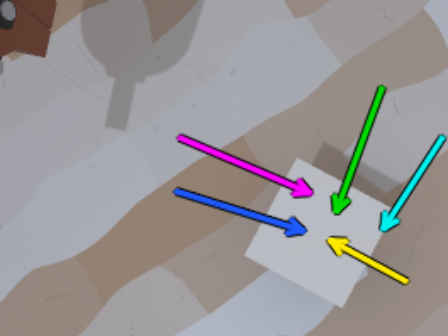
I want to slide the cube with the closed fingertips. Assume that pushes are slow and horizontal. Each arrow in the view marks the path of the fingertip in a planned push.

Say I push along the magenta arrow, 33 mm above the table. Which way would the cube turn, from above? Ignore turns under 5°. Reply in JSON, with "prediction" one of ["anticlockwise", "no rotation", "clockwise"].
{"prediction": "clockwise"}
